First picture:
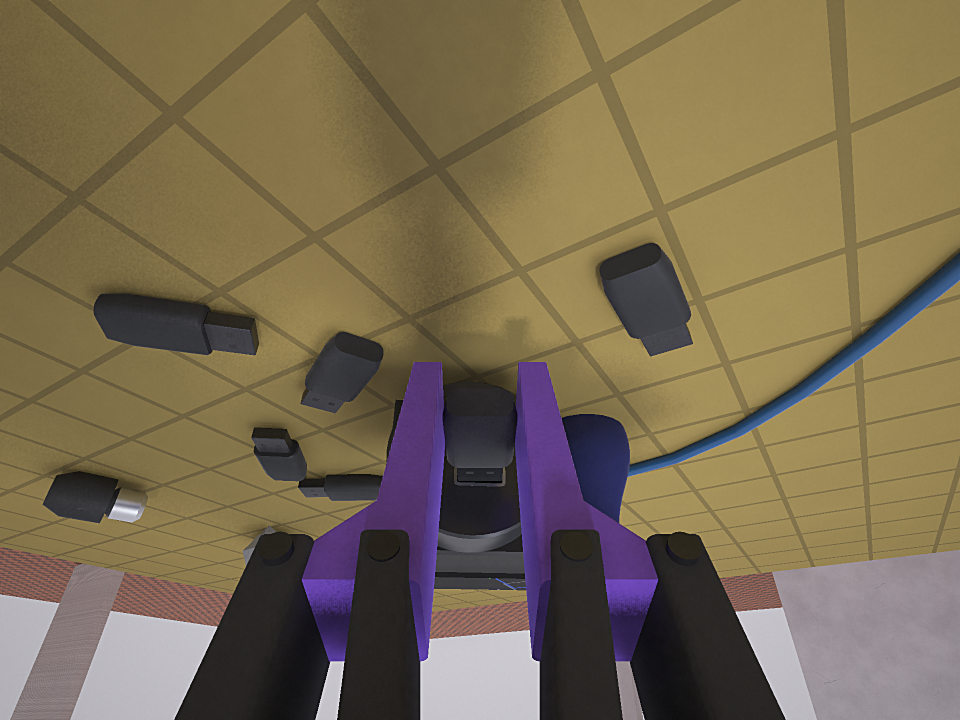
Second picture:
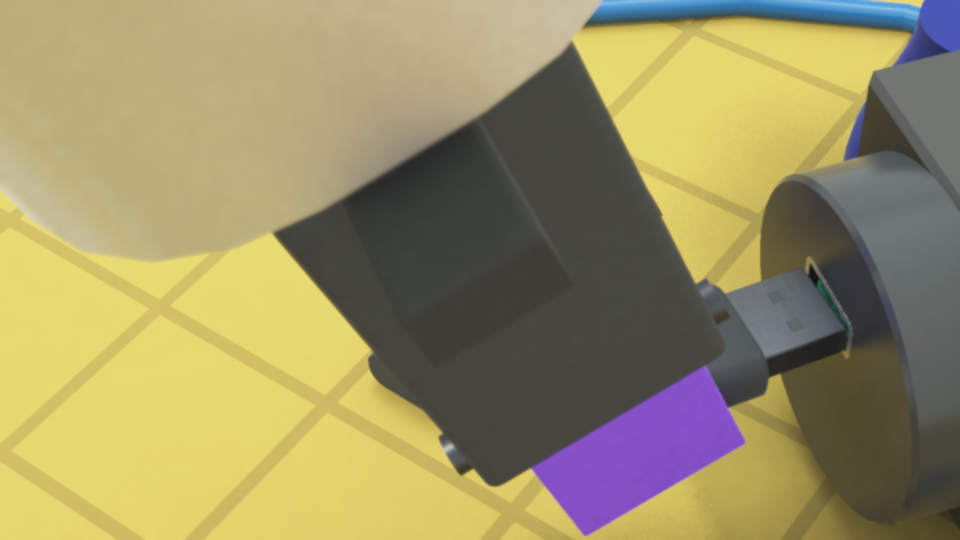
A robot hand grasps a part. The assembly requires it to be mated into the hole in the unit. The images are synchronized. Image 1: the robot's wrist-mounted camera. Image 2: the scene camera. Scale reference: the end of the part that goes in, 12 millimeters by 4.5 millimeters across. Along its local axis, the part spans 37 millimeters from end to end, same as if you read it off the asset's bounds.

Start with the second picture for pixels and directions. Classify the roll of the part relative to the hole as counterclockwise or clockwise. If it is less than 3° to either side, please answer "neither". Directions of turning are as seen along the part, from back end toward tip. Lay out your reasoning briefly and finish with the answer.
Across its tip, its midline runs from (801, 276) to (846, 340)
Matched to the hole, that would run from (801, 276) to (846, 340)
So it's rolled about 0°
So: neither
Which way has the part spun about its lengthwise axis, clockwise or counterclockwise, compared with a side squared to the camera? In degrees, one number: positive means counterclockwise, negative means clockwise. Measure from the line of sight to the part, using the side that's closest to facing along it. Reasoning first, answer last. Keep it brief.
Across its tip, its midline runs from (801, 276) to (846, 340)
Square to the camera, that would run from (807, 264) to (839, 352)
So it's rolled about 36° counterclockwise
So: 36
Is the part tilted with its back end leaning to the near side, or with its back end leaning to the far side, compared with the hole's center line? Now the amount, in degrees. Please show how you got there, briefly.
Tip at (823, 308)
10 mm back along its center line: (754, 332)
If it were straight, that would be at (751, 327)
The difference has a component of 0.9 px to the near side
At about 2.32 px/mm, that's 0.9 / 2.32 = 0.4 mm
Its back end leans asin(0.4 / 10) = 2° that way, so its tip points to the far side
So: 2° to the near side
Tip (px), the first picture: (479, 473)
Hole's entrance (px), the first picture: (479, 474)
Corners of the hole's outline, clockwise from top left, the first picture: (457, 465), (502, 467), (502, 483), (457, 482)
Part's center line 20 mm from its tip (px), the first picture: (479, 439)
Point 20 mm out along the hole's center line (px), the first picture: (486, 442)
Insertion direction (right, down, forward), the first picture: [-0.08, 0.57, 0.82]
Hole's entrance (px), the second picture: (827, 306)
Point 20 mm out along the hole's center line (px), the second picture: (683, 345)
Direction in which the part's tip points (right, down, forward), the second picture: [0.93, -0.31, 0.20]
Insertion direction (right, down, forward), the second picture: [0.96, -0.24, 0.16]
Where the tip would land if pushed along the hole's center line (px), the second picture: (827, 307)
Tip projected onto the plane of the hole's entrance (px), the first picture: (479, 474)
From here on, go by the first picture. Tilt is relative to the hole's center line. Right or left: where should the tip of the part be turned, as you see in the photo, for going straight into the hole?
left
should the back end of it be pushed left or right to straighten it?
right
